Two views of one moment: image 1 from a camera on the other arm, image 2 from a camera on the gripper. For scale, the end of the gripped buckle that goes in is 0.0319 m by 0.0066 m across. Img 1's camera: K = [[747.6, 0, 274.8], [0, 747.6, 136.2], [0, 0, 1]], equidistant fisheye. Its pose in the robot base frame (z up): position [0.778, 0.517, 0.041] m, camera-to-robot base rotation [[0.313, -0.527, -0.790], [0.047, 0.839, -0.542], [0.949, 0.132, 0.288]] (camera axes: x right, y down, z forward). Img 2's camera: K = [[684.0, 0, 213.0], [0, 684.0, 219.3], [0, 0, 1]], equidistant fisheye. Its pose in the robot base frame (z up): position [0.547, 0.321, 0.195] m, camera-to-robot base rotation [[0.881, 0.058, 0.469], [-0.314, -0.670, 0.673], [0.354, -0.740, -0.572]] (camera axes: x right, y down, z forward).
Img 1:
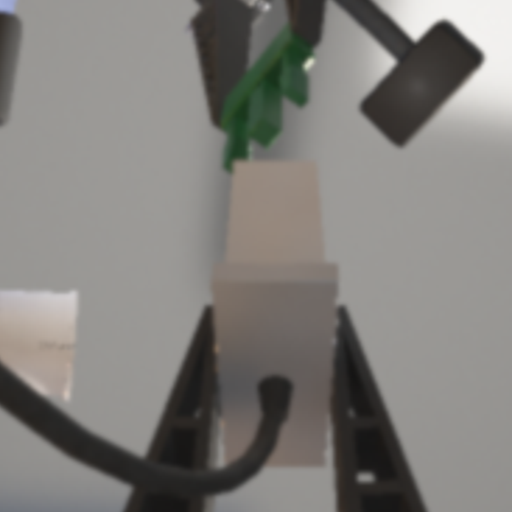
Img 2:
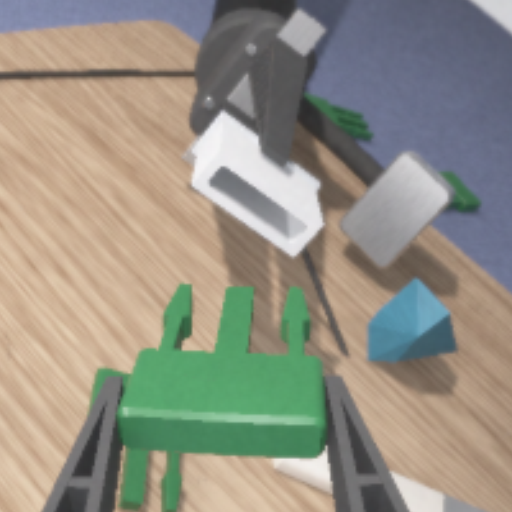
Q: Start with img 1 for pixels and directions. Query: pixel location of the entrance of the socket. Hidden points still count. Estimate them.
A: (275, 251)
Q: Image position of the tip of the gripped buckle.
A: (264, 134)
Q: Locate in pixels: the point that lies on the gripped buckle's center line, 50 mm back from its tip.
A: (267, 69)
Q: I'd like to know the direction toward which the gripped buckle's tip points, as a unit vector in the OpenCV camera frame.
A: [-0.01, 0.41, -0.91]
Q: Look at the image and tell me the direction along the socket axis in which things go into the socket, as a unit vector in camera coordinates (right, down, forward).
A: [0.00, 0.48, -0.88]
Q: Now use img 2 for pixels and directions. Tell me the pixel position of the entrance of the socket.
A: (258, 205)
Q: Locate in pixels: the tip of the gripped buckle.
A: (240, 298)
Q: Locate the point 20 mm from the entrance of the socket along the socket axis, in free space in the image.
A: (259, 234)
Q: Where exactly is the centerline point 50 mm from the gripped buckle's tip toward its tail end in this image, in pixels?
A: (219, 437)
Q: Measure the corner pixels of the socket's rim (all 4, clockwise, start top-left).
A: (222, 163), (309, 226), (292, 244), (206, 183)
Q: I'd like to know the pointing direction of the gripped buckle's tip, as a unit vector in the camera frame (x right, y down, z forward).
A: [0.10, -0.37, 0.92]
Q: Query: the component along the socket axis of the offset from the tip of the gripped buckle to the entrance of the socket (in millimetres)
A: 54.1 mm
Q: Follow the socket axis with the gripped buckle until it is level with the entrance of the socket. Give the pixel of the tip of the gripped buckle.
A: (241, 204)
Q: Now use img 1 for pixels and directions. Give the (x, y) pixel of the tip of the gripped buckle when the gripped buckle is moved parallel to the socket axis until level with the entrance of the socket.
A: (261, 268)
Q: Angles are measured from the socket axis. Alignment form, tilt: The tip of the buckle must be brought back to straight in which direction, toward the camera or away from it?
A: The tip must be brought back 5° away from the camera.
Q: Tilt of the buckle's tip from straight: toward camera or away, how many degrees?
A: Toward, 5°
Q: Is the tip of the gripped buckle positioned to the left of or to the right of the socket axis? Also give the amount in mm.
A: Left, 2.7 mm
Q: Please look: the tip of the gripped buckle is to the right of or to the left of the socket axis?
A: Left
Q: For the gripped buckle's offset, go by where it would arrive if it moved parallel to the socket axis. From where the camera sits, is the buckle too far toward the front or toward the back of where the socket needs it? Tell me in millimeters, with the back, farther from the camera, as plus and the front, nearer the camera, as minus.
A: +4.2 mm
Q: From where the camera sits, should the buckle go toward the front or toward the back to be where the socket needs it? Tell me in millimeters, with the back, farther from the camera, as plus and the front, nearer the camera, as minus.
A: -4.2 mm
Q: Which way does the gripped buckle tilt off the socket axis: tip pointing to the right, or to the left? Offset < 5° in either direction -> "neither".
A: neither
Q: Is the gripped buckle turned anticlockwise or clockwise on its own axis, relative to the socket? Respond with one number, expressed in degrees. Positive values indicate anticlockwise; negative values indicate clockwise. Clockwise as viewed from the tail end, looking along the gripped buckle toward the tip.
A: 38
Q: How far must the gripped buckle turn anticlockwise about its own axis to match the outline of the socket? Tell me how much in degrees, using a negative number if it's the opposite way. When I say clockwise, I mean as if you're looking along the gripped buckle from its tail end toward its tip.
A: -38
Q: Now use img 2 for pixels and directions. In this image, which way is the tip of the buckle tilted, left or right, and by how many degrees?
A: Right, 3 degrees
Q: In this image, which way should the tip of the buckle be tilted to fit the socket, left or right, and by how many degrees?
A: Left, 3 degrees
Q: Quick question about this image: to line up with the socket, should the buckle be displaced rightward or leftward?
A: It should be displaced rightward.
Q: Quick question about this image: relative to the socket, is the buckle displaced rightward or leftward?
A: It's displaced leftward.
